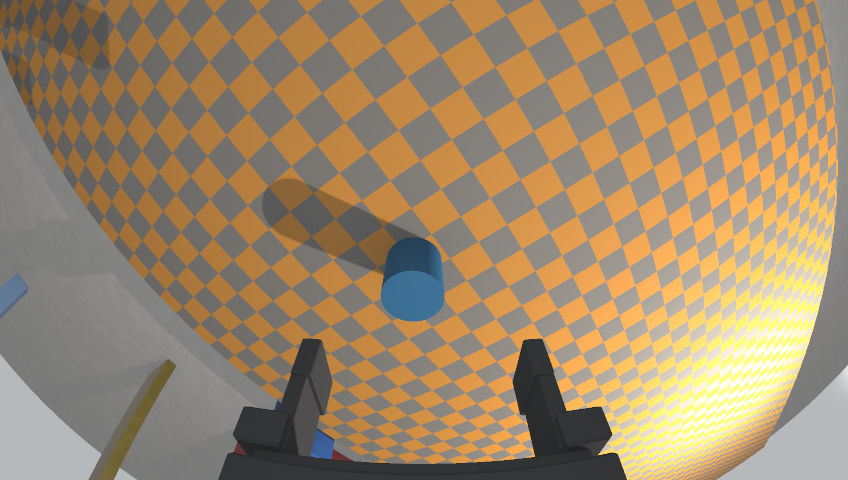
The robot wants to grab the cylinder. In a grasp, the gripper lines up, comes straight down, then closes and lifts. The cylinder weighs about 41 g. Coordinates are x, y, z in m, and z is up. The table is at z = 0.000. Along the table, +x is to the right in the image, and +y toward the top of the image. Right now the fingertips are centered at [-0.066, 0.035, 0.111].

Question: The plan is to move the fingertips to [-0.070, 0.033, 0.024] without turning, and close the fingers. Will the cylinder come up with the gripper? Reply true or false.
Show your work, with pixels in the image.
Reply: Open fingertips: [352, 257] and [478, 257]
Their height above the table: 0.024 m
Way in: clear.
The fingers overlap it by 0.016 m from their tips.
Width at the pads: 0.035 m
Once gripped, the pads press on it about 15° from head-on.
Weight: about 41 g
Center of mass: [413, 278], 0.013 m horizontally from the middle of where it's gripped
The pads can hold that.
Answer: true

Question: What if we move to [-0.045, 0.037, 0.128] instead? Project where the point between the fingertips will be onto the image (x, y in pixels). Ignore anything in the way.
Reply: [481, 394]

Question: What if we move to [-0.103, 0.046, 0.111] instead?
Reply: [327, 344]

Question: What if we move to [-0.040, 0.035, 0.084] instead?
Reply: [477, 319]

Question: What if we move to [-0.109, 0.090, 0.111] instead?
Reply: [288, 244]

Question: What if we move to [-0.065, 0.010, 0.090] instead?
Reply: [424, 366]

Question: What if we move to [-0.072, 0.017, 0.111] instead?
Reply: [408, 392]

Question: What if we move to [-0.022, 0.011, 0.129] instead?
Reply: [525, 427]

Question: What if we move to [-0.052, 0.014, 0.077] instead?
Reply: [450, 341]
